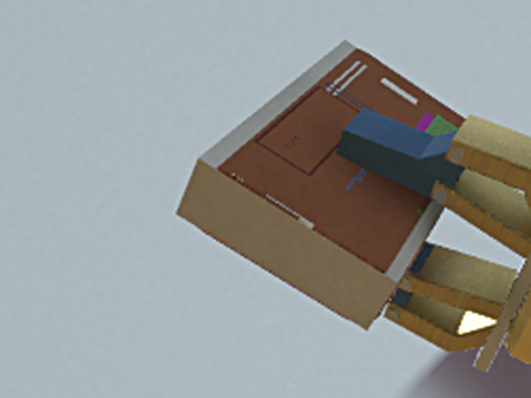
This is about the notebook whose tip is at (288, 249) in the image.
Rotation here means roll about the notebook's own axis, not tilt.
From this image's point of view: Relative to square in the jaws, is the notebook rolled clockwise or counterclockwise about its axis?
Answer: clockwise
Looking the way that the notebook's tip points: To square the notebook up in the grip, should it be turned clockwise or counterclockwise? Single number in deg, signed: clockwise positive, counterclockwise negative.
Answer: +9
